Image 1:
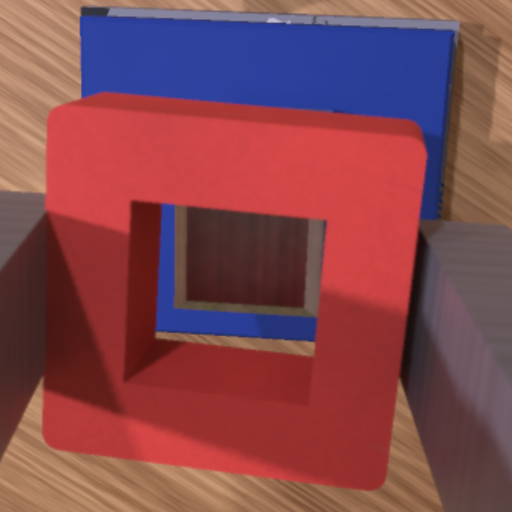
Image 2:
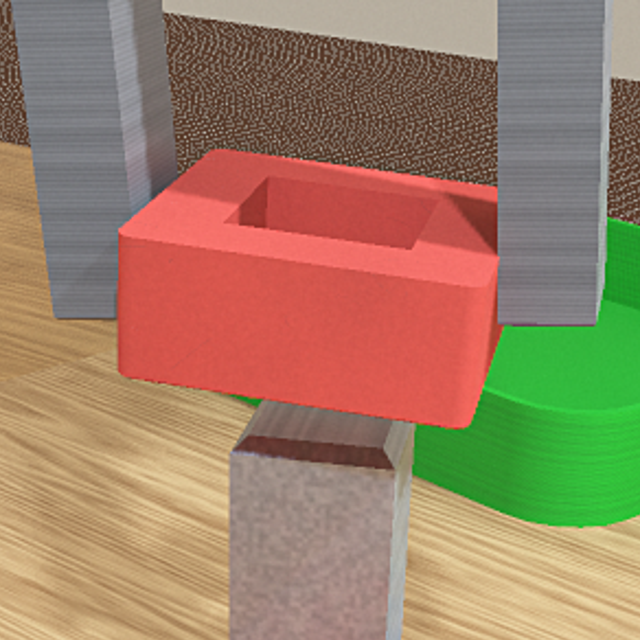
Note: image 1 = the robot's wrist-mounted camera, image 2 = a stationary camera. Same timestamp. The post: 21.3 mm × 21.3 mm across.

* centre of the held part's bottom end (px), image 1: (242, 267)
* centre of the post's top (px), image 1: (246, 247)
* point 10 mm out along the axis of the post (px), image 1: (239, 267)
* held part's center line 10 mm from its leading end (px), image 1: (230, 288)
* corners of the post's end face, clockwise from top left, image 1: (187, 184), (310, 190), (304, 308), (185, 301)
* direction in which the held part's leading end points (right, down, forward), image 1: [0.14, -0.28, 0.95]
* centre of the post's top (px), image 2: (326, 418)
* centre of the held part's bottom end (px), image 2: (325, 343)
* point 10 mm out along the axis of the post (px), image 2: (329, 344)
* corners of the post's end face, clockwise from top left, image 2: (275, 390), (400, 402), (382, 448), (248, 434)
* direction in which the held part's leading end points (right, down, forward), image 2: [-0.09, 0.85, 0.52]
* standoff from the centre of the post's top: 10 mm
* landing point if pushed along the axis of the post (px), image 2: (323, 418)
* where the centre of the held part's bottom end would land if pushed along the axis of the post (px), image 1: (249, 246)
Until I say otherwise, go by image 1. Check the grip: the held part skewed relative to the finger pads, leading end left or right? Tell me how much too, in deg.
8° right
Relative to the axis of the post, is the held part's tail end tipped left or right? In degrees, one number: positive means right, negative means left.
-3
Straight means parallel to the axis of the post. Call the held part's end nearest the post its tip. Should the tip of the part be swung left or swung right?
It should be swung left.
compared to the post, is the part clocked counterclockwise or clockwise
clockwise
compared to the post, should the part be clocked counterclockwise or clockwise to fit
counterclockwise
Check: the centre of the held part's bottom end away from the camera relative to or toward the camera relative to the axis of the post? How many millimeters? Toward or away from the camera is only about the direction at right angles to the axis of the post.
0 mm
